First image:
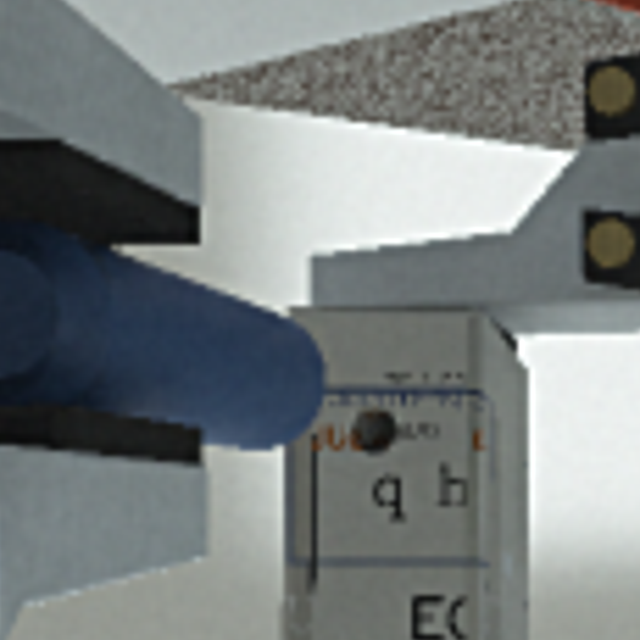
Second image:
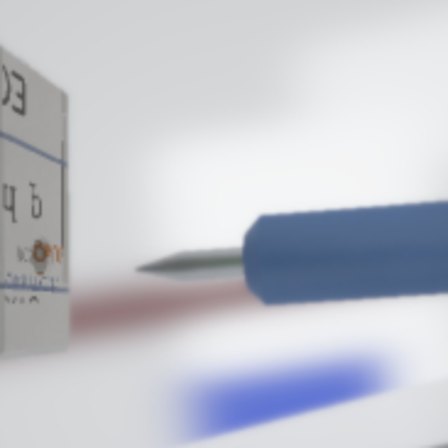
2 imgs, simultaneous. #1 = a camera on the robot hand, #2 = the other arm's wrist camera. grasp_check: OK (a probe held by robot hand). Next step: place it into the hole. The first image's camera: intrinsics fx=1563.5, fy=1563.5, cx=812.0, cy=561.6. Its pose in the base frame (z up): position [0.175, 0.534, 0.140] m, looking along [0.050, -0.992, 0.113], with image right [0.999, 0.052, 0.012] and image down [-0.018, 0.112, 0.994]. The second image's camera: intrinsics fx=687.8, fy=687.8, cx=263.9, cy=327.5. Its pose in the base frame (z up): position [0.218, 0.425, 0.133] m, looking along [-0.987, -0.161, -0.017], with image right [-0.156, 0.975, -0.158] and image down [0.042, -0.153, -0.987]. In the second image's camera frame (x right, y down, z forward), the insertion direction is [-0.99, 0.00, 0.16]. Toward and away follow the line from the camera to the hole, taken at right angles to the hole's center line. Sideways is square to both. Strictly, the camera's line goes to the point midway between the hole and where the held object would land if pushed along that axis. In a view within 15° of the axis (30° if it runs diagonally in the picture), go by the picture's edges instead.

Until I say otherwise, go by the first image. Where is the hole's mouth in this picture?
(373, 429)
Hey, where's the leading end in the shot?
(323, 397)
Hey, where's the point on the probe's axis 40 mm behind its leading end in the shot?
(97, 339)
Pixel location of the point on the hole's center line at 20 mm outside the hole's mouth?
(315, 397)
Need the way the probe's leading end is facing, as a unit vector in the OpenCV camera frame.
[0.03, -0.02, 1.00]
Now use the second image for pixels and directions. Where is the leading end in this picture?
(135, 269)
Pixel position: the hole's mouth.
(42, 257)
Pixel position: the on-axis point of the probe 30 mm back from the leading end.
(393, 251)
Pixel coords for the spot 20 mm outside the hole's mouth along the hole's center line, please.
(208, 255)
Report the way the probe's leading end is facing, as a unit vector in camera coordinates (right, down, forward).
[-0.99, 0.06, 0.08]
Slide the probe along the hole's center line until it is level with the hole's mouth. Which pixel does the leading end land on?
(49, 270)
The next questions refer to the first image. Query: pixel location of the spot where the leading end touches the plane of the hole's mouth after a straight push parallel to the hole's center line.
(354, 414)
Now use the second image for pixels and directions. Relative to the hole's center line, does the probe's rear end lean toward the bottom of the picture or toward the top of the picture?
Up
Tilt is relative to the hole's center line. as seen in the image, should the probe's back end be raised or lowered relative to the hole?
it should be lowered.
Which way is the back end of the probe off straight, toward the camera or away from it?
Away from the camera, by 5°.
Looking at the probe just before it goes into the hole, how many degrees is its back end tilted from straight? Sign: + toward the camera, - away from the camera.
-5°
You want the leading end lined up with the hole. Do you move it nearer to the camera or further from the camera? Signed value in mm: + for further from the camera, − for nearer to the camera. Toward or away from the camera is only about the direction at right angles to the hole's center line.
-1.6
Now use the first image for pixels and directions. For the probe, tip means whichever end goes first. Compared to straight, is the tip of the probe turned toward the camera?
Yes
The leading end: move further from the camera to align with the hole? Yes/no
No
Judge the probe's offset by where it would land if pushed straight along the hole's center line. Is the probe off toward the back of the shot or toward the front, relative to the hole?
Toward the back
